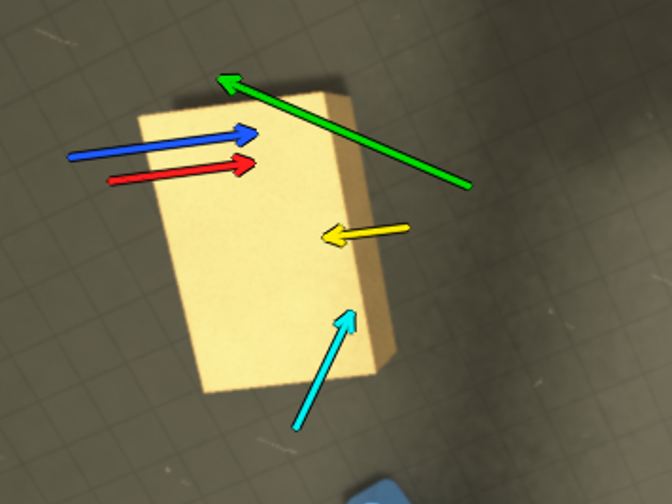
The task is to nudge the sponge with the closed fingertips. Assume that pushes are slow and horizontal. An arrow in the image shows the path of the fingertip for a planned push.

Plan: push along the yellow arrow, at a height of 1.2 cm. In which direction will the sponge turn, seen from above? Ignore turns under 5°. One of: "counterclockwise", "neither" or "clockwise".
neither
